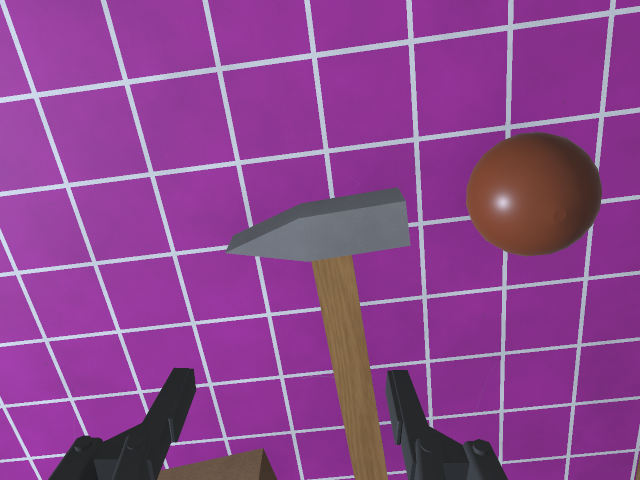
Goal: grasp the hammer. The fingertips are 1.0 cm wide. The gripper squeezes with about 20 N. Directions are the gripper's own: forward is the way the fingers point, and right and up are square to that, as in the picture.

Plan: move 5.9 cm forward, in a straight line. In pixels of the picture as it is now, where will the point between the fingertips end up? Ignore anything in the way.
(298, 299)

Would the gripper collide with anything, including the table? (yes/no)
no

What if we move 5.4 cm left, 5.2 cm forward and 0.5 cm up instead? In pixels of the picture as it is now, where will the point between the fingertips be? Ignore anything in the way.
(182, 295)

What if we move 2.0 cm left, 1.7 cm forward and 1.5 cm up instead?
(242, 319)
